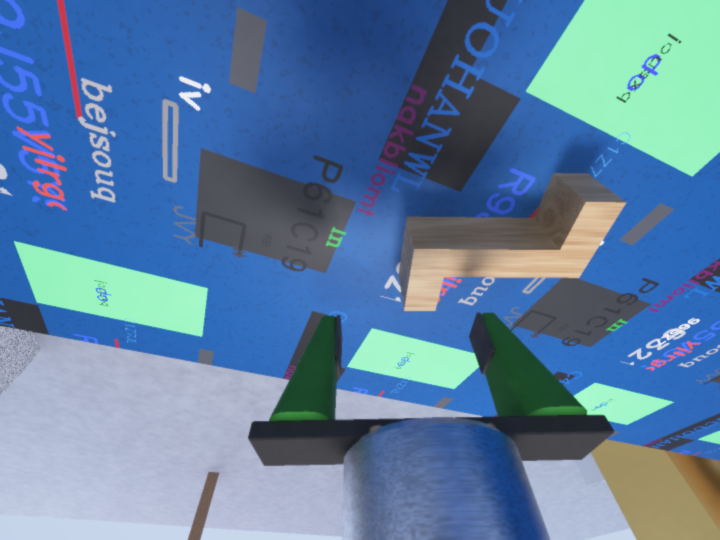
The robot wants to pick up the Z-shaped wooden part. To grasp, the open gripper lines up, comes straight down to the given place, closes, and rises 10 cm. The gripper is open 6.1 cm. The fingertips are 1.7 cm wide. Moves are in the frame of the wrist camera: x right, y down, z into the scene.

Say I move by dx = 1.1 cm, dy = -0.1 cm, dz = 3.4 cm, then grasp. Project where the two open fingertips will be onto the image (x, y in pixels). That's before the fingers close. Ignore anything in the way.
[364, 313] and [470, 311]

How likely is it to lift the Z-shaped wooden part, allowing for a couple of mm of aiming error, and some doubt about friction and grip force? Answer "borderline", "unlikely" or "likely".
borderline

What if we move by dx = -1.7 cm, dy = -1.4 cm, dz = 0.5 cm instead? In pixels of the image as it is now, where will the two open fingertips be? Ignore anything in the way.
[307, 295] and [433, 292]

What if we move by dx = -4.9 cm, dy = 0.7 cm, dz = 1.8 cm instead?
[249, 334] and [366, 331]

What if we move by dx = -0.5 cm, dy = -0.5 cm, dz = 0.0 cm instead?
[329, 317] and [460, 314]

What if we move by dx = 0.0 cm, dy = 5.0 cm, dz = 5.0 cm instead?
[346, 392] and [443, 390]
